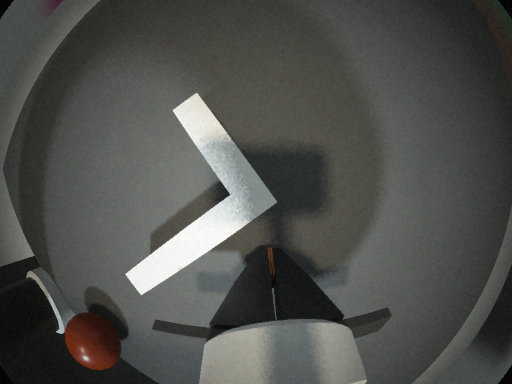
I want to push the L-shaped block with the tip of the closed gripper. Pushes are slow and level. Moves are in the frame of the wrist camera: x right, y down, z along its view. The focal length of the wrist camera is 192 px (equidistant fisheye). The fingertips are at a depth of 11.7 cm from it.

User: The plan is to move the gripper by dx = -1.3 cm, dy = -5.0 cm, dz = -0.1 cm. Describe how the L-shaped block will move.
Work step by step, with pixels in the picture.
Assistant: The push goes from (269, 254) to (247, 175).
In the picture, it goes mostly up.
The center of mass is at (203, 206). Projected to the push's height, it's at (207, 204).
The push's line passes right of the center of mass.
Pushing up, right of the center of mass, turns it counterclockwise.
Answer: It slides, and turns counterclockwise by about 20° (seen from above).
